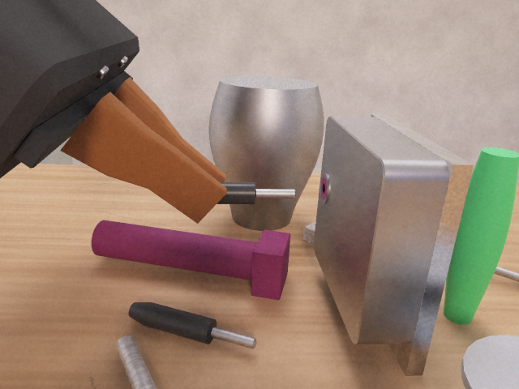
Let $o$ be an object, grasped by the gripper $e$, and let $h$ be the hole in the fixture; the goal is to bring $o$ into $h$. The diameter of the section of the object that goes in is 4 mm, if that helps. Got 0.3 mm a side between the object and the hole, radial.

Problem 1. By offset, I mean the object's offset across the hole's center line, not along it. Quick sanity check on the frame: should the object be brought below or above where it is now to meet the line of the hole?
Above
